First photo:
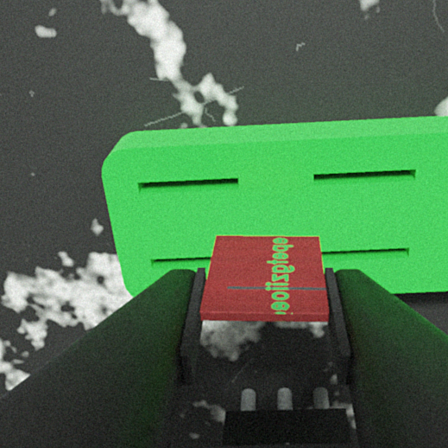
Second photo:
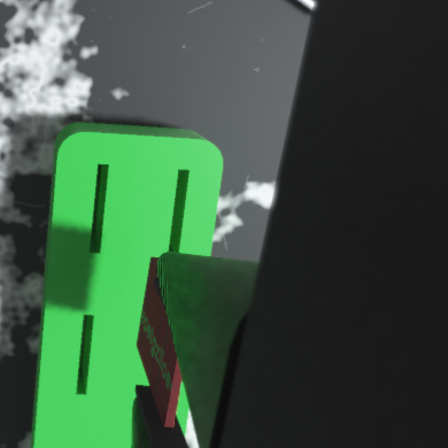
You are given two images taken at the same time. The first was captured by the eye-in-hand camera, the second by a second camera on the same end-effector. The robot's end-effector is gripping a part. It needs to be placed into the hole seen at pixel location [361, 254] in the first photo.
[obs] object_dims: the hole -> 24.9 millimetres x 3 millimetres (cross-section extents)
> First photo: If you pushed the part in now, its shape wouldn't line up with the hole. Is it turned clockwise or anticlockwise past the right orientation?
It's turned clockwise past it.
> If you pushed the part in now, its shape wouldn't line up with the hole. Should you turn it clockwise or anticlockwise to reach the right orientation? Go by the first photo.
Turn it anticlockwise.
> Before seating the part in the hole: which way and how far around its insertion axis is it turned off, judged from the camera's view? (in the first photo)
clockwise 3°
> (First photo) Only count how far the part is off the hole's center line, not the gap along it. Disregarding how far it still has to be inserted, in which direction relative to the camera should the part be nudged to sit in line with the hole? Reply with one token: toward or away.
away
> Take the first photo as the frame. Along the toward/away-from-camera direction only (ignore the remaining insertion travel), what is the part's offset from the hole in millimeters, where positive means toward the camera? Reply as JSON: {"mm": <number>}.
{"mm": 15.6}
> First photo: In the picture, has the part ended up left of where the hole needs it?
Yes
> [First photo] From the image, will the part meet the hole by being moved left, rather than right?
No
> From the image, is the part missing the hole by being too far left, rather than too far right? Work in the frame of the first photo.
Yes
